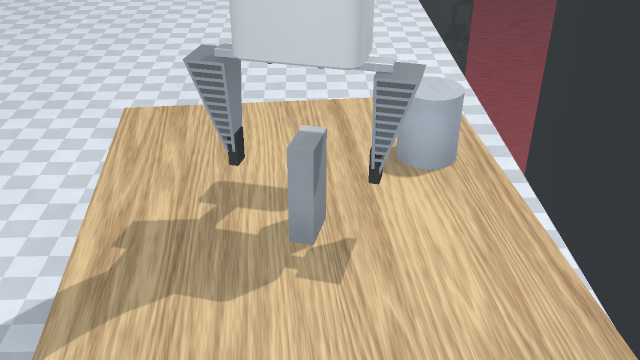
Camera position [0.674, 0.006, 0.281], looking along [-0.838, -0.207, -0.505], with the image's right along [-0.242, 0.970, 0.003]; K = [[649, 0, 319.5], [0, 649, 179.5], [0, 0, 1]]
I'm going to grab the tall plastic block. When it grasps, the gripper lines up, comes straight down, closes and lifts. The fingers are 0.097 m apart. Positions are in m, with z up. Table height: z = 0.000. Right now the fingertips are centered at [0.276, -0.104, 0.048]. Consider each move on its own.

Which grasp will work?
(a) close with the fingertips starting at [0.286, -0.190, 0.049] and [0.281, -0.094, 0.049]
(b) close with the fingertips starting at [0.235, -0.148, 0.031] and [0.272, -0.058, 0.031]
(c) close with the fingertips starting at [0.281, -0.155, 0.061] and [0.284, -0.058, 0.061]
(c)

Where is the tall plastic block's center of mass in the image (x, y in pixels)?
[307, 185]

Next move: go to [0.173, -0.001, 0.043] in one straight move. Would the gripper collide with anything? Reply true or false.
false

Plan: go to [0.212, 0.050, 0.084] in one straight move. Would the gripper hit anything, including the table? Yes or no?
Yes
